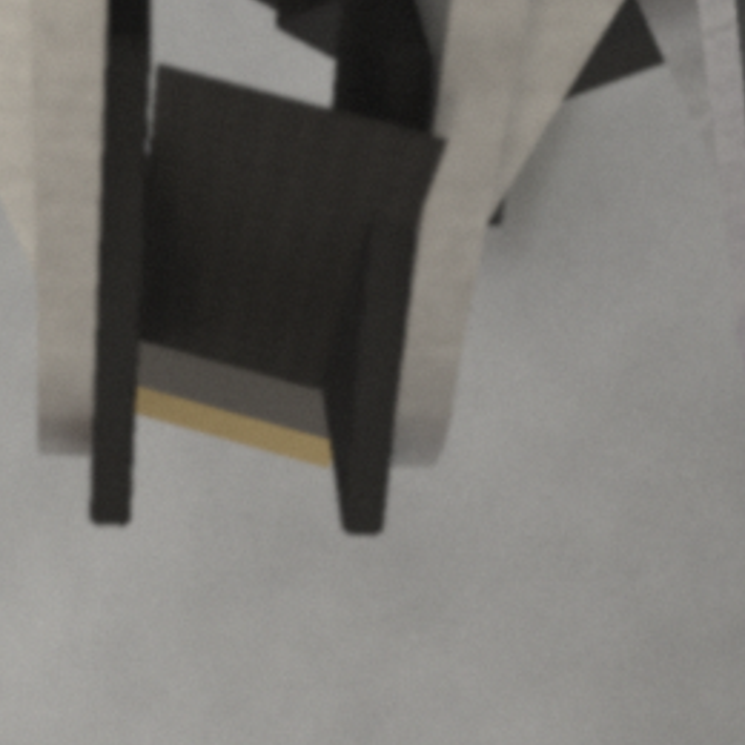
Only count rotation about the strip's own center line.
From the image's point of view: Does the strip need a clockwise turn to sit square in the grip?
no

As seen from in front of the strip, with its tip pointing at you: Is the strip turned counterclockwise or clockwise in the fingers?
counterclockwise

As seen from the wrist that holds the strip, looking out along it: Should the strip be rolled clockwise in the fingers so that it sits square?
no

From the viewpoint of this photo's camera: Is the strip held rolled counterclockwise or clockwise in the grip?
clockwise
